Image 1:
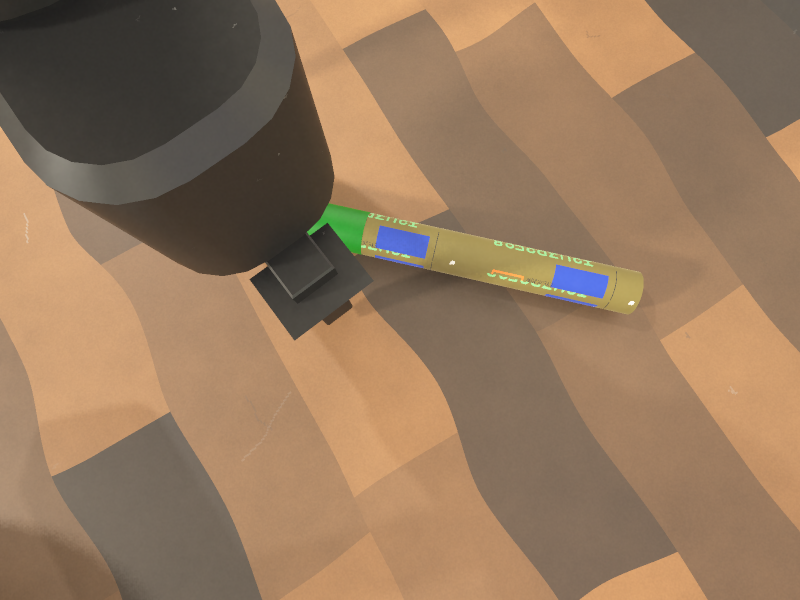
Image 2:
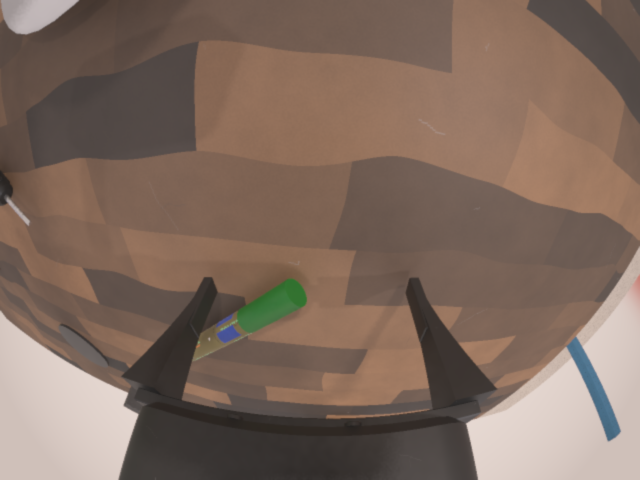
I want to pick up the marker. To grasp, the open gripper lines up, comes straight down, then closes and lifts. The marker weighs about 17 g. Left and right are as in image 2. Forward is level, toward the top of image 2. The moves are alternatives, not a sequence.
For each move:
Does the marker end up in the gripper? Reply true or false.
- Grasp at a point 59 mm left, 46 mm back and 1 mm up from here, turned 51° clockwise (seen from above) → true
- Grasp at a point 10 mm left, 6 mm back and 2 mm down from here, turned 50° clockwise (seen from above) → true
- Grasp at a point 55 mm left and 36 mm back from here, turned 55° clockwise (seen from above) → true
